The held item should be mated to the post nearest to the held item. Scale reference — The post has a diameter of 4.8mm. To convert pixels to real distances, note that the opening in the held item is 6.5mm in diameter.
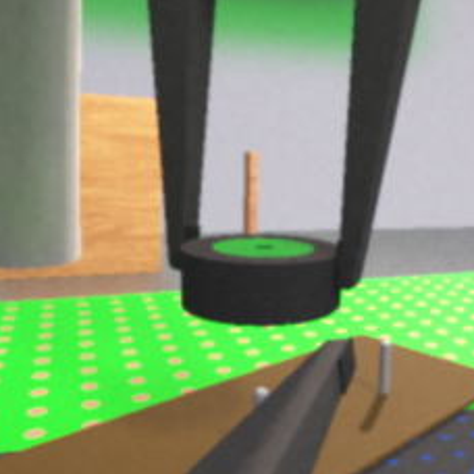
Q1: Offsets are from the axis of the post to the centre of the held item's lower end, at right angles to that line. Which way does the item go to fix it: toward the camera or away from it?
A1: Toward the camera, 5.8 mm.
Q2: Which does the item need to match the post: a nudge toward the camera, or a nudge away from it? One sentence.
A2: It needs a nudge toward the camera.
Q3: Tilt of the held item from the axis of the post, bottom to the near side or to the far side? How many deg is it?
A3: 0°
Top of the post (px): (261, 389)
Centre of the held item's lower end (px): (262, 303)
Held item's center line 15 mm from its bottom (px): (263, 260)
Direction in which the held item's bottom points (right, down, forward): [-0.05, 0.99, 0.14]
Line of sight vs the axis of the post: 67°
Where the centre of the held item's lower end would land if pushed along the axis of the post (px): (260, 382)
